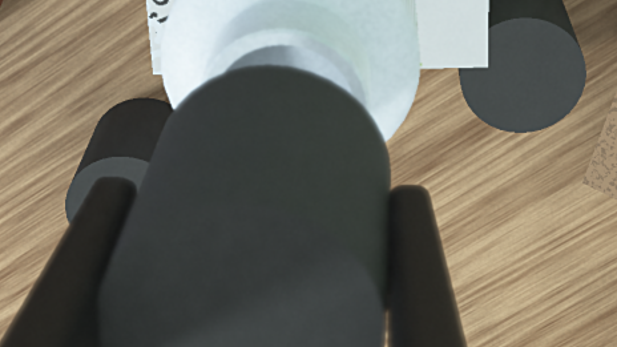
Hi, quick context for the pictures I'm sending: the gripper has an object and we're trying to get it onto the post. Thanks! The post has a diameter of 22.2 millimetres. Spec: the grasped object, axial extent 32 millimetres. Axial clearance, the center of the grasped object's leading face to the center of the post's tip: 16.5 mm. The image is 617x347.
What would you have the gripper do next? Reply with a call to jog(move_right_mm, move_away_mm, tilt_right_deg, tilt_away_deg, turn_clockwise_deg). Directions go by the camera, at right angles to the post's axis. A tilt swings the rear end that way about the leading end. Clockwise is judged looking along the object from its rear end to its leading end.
jog(0.1, 0.0, 2, 0, 0)
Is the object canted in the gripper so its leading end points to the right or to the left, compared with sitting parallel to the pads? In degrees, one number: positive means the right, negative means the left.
2
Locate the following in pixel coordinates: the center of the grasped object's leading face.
(273,171)
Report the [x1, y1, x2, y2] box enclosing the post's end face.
[200, 33, 366, 183]
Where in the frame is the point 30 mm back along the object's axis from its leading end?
(242,321)
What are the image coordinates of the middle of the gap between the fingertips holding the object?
(262,221)
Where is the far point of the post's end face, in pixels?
(272,183)
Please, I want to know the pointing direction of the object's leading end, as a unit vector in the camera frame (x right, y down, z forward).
[0.04, -0.37, 0.93]
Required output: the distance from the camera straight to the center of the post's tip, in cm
16.9 cm
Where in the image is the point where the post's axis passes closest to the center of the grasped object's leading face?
(274,171)
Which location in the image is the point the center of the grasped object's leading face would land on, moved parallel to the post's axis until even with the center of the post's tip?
(282,110)
